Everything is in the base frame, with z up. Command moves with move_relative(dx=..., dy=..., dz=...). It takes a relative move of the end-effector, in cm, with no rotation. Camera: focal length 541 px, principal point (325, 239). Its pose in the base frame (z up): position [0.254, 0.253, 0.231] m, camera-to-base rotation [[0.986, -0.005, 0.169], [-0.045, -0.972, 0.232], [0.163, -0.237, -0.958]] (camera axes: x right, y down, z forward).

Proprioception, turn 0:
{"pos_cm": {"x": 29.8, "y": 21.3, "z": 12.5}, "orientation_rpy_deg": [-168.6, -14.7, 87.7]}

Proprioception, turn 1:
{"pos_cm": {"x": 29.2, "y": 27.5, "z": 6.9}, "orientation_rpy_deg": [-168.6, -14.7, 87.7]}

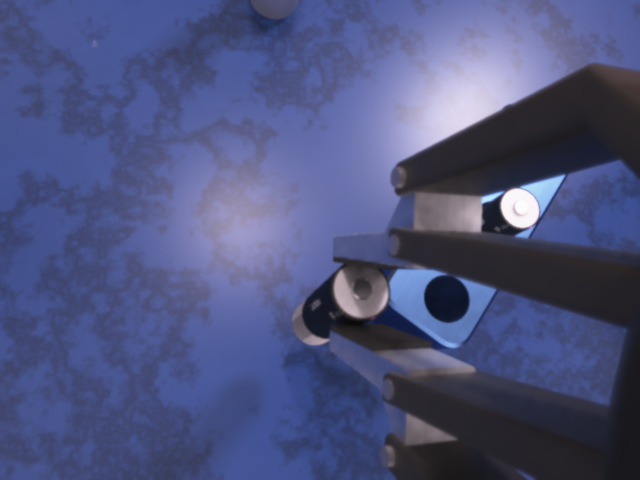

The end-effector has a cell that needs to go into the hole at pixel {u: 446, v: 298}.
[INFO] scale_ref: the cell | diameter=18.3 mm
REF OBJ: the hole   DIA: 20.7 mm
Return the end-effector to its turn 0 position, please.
move_relative(dx=0.6, dy=-6.2, dz=5.6)
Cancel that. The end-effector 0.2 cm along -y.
move_relative(dx=0.0, dy=-0.2, dz=0.0)
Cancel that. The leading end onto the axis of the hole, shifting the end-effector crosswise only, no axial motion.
move_relative(dx=5.8, dy=0.8, dz=0.0)
